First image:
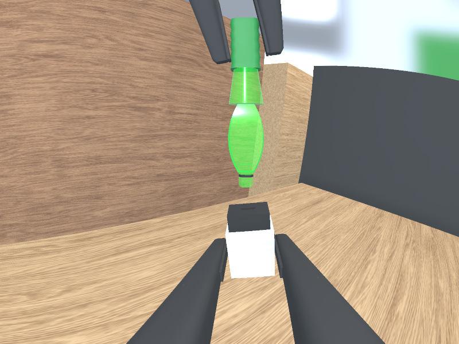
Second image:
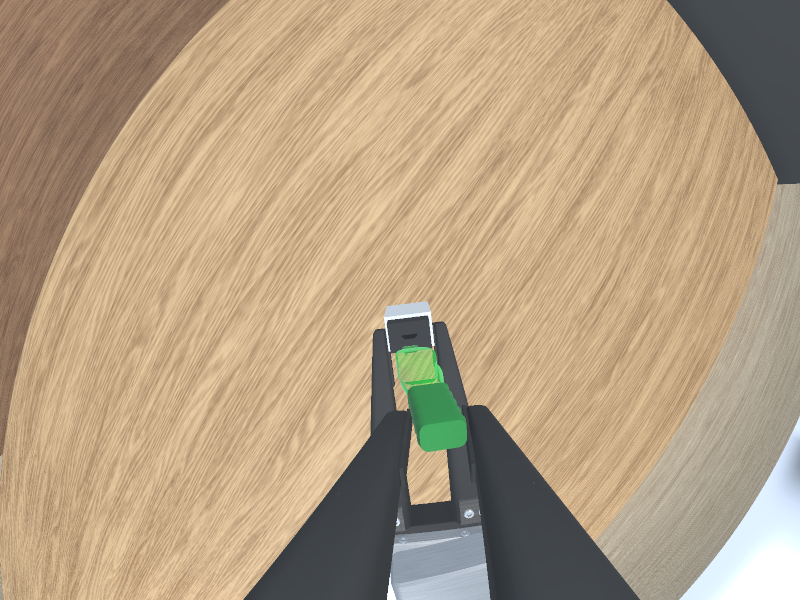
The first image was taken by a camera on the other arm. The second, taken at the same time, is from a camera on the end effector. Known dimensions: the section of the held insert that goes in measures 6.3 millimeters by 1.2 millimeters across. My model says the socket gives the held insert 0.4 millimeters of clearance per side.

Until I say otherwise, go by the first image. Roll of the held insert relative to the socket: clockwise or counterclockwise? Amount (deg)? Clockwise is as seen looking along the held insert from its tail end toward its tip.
2° clockwise

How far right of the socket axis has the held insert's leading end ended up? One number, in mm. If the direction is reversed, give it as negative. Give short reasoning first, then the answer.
Tip at [245, 187], socket at [248, 208]
Gap along the axis ≈ 11.0 mm
Pushed straight in, it lands at [247, 210]
Its miss has a component of 0.4 px left
Scale that way ≈ 2.19 px/mm
Offset = 0.4 / 2.19 = 0.2 mm
Answer: -0.2

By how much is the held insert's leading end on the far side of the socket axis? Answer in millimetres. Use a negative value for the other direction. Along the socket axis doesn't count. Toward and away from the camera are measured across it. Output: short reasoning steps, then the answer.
The first image: tip at [245, 187], socket at [248, 208]
The second image: tip at [409, 347], socket at [409, 336]
Let g be the gap along the axis, d the offset away from the first image's camera, and s the offset to the right in the first image
s ≈ -0.2 mm
In the first image it looks 9.5 mm out along the axis: 0.92 g + 0.4 d = 9.5
In the second image it looks 4.4 mm out along the axis: 0.27 g - 0.96 d - 0.11 s = 4.4
Solving: g = 11.0 mm, d = -1.5 mm
Answer: -1.5

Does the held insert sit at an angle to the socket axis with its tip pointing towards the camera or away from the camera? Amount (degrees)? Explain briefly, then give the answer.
If it were straight, the held insert would be seen about 72° from end-on
It's seen about 72° from end-on
Its tail end leans 72 - 72 = 0°
Answer: 0°

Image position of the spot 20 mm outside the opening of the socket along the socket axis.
[244, 166]

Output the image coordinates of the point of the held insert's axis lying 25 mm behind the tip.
[246, 129]

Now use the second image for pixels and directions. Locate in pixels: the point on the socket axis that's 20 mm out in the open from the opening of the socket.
[410, 350]

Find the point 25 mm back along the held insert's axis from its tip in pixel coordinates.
[417, 367]

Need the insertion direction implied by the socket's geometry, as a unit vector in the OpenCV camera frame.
[0.02, -0.18, 0.98]

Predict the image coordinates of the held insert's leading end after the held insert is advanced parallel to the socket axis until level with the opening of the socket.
[409, 339]
